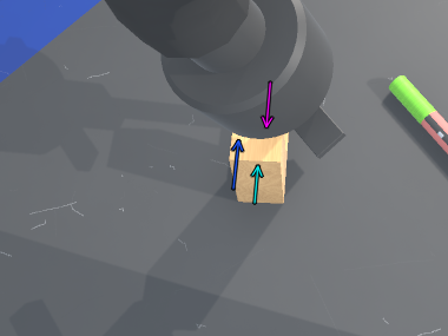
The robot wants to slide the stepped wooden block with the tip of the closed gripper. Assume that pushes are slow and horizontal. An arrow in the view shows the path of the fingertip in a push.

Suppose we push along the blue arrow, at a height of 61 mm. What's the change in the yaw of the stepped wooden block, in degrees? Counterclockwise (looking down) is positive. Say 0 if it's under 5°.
-28

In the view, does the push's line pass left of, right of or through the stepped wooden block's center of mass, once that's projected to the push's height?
Left of it

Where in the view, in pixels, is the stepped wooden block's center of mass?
(261, 155)

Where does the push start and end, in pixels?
From (233, 188) to (238, 140)
